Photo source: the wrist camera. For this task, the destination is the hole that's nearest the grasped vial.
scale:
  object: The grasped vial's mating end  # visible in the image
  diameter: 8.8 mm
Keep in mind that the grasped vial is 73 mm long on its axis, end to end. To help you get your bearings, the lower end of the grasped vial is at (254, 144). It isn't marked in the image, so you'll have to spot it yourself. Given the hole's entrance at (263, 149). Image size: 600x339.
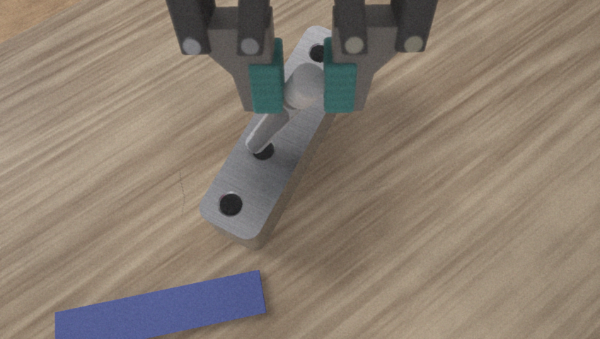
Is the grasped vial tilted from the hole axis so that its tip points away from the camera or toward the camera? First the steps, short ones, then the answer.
Tip at (254, 144)
50 mm back along its center line: (287, 106)
If it were straight, that would be at (239, 87)
The difference has a component of 25.2 px toward the camera
At about 2.65 px/mm, that's 25.2 / 2.65 = 9.5 mm
Its tail end leans asin(9.5 / 50) = 11° that way, so its tip points away from the camera
Answer: Away
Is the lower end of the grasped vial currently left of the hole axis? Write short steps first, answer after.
Tip at (254, 144), hole at (263, 149)
Gap along the axis ≈ 3.3 mm
Pushed straight in, it lands at (255, 147)
Its miss has a component of 7.0 px left
Scale that way ≈ 2.21 px/mm
Offset = 7.0 / 2.21 = 3.2 mm
Answer: Yes
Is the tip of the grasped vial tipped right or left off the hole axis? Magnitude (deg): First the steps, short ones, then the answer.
Tip at (254, 144)
50 mm back along its center line: (287, 106)
If it were straight, that would be at (239, 87)
The difference has a component of 42.1 px right
At about 2.98 px/mm, that's 42.1 / 2.98 = 14.1 mm
Its tail end leans asin(14.1 / 50) = 16° that way, so its tip points left
Answer: 16 deg left
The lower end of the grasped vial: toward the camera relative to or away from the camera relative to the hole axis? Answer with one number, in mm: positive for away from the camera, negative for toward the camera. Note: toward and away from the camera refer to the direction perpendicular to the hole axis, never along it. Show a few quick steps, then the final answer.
Tip at (254, 144), hole at (263, 149)
Gap along the axis ≈ 3.3 mm
Pushed straight in, it lands at (255, 147)
Its miss has a component of 3.7 px away from the camera
Scale that way ≈ 2.03 px/mm
Offset = 3.7 / 2.03 = 1.8 mm
Answer: +1.8
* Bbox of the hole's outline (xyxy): [252, 139, 274, 159]
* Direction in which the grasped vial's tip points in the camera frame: [-0.32, 0.20, 0.93]
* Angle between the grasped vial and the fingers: 38 deg
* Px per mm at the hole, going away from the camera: 2.0
